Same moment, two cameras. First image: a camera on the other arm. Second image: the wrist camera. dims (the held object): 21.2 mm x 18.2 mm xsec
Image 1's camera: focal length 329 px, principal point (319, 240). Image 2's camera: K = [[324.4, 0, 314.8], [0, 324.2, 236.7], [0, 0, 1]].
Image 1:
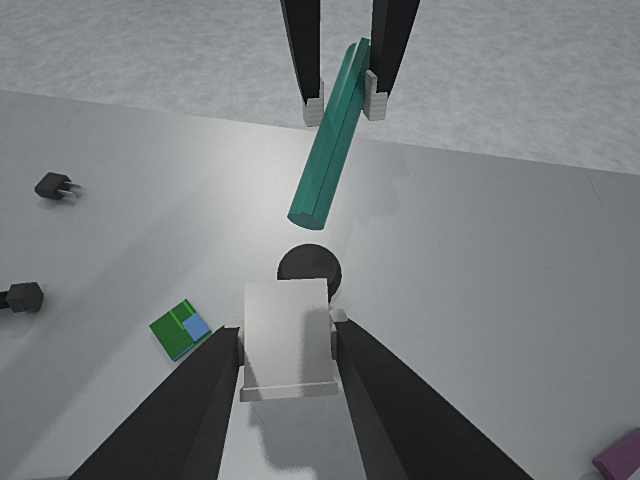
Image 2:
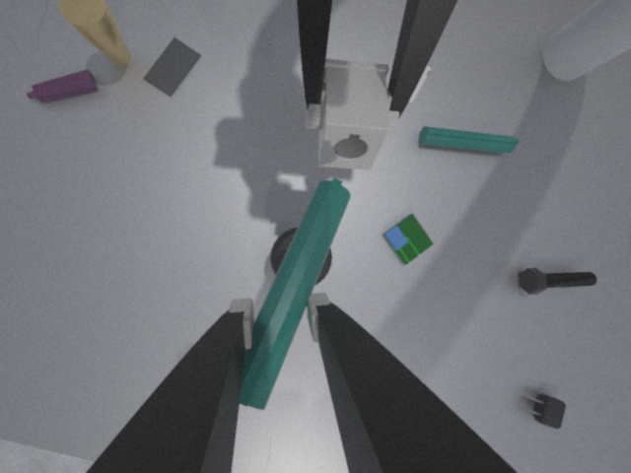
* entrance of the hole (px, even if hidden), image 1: (286, 286)
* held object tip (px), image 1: (305, 222)
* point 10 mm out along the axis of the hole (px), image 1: (285, 264)
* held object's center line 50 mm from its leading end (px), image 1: (335, 135)
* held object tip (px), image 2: (333, 191)
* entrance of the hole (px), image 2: (350, 149)
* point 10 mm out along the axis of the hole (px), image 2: (350, 164)
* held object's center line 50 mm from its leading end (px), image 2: (296, 279)
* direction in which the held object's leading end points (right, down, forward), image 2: [0.37, -0.86, 0.36]
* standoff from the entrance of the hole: 29.1 mm
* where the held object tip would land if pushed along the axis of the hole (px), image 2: (334, 144)
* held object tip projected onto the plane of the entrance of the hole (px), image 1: (308, 284)
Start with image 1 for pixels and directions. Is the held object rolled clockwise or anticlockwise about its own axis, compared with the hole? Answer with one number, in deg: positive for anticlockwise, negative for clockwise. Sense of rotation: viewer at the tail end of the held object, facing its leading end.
-1
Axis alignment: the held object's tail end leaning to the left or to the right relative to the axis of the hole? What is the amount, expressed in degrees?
right, 20°
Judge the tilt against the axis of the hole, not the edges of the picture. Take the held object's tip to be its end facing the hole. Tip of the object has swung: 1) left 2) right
1
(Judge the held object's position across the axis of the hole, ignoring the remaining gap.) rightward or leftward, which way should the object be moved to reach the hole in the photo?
leftward
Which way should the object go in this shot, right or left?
It should go left.
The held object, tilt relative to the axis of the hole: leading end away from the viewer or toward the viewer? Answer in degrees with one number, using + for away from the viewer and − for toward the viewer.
-1
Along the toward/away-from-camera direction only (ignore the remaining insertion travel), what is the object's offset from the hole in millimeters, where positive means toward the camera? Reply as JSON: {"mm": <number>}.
{"mm": 3.0}
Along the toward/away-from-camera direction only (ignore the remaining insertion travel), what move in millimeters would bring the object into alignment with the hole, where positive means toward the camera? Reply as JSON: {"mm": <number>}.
{"mm": -3.0}
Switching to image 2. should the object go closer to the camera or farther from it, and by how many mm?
farther from the camera, 5.0 mm
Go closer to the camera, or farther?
Farther.
